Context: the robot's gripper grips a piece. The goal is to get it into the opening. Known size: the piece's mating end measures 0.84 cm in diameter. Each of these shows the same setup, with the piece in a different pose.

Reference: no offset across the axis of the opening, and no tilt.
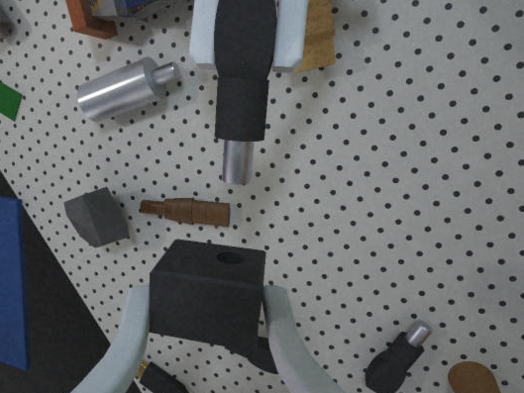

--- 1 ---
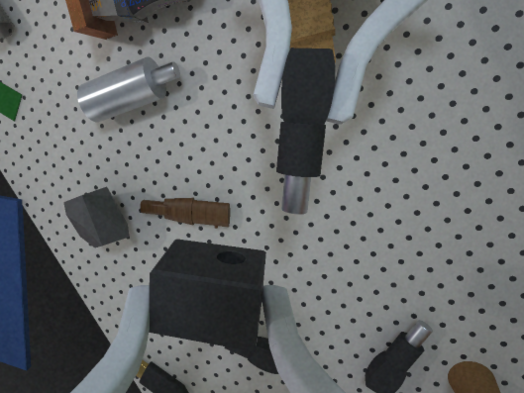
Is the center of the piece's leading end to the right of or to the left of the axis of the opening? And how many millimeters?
right, 18.2 mm

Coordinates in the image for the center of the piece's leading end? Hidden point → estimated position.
[294, 210]

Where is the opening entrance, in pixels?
[231, 256]

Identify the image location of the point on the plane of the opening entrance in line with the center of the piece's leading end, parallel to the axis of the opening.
[290, 243]

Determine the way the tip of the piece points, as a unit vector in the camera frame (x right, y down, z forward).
[-0.06, 0.99, 0.16]

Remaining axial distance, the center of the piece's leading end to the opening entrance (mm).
11.4 mm

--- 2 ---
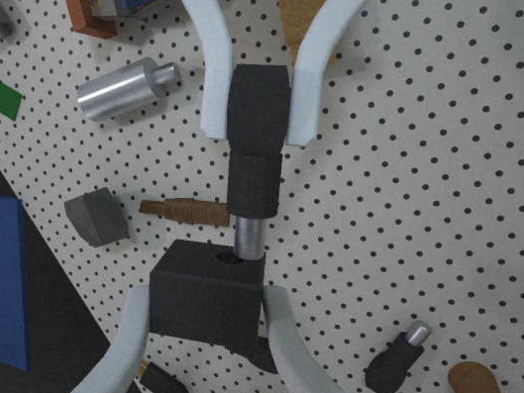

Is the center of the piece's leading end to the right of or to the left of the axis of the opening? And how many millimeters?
right, 4.9 mm

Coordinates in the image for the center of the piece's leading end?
[248, 254]

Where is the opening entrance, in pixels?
[231, 256]

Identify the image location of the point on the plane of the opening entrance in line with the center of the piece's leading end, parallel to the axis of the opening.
[247, 269]

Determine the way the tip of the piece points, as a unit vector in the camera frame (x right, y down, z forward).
[-0.05, 0.98, 0.19]

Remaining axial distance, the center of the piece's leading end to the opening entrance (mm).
4.9 mm

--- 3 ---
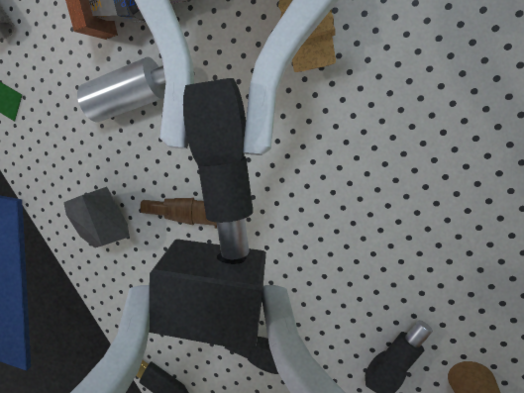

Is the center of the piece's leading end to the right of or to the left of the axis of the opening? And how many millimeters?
right, 1.2 mm

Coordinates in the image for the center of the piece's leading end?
[235, 253]

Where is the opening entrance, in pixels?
[231, 256]

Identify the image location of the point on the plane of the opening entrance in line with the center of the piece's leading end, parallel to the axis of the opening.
[235, 258]

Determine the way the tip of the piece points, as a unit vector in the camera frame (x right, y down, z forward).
[0.15, 0.97, 0.19]

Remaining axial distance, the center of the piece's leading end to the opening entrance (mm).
1.5 mm

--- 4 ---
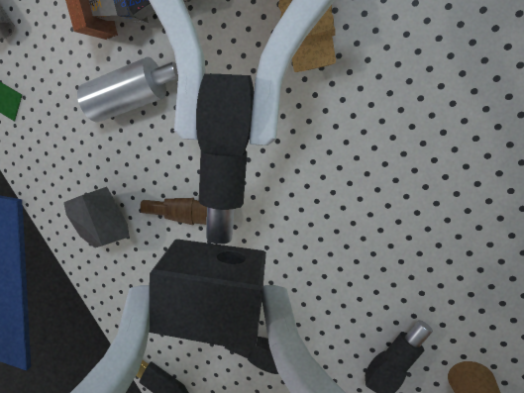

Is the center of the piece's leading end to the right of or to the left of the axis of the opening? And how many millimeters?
left, 4.1 mm

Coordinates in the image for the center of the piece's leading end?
[219, 238]

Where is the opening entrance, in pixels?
[231, 256]

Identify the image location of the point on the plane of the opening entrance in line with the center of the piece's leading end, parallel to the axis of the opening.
[218, 246]

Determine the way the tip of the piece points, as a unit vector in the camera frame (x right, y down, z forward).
[-0.04, 0.96, 0.27]

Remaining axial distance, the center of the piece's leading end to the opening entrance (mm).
2.7 mm

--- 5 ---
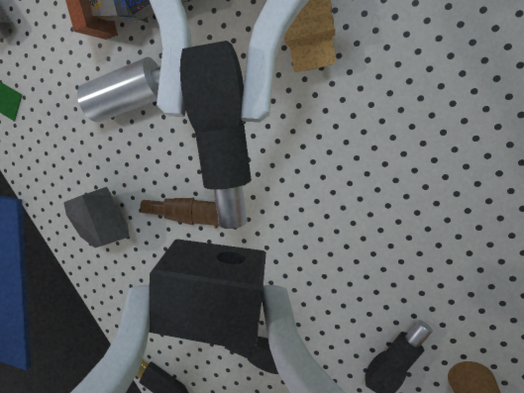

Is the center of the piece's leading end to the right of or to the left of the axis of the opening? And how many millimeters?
left, 0.1 mm

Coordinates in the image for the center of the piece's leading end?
[233, 223]

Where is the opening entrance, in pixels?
[231, 256]

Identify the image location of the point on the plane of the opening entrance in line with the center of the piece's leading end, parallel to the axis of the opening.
[230, 257]

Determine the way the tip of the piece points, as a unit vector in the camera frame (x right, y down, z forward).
[0.15, 0.97, 0.19]

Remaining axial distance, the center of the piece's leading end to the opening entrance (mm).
10.7 mm

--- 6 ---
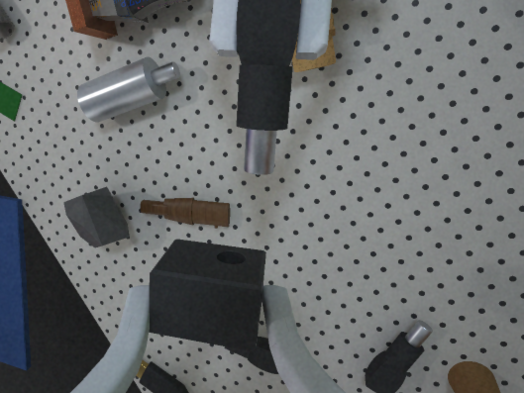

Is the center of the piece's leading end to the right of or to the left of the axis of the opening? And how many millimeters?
right, 6.1 mm

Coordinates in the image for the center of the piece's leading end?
[258, 171]

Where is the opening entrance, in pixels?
[231, 256]

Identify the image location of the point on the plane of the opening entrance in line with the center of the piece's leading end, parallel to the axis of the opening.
[251, 259]

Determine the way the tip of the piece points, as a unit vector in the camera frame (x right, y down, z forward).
[-0.03, 0.97, 0.25]

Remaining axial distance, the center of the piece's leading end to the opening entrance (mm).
27.2 mm
